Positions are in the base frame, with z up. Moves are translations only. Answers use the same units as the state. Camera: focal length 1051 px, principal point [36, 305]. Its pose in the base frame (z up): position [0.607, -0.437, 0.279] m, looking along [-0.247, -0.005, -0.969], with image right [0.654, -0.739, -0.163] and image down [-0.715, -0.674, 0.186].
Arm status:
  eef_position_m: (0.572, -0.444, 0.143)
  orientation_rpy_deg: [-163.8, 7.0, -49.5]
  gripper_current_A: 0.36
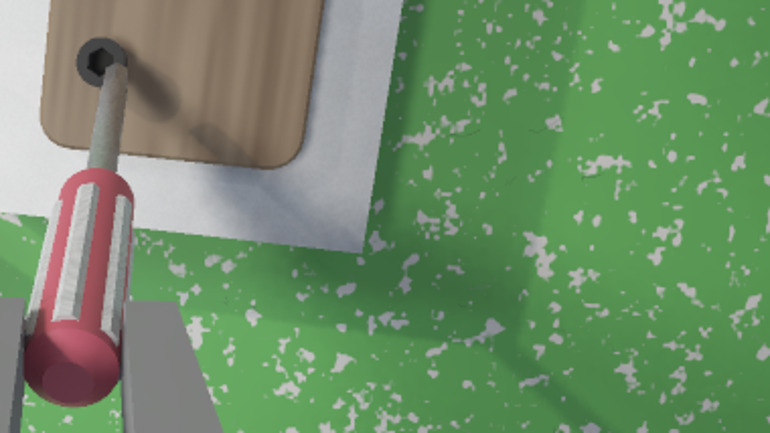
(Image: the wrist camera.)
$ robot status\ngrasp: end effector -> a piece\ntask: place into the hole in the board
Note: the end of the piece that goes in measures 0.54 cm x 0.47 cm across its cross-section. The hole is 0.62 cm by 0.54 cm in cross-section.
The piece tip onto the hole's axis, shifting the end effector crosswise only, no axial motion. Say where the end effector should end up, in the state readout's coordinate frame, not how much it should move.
(0.571, -0.439, 0.143)
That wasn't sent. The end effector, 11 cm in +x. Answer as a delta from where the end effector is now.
(0.110, 0.000, 0.000)
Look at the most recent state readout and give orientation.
[-163.8, 7.0, -49.5]
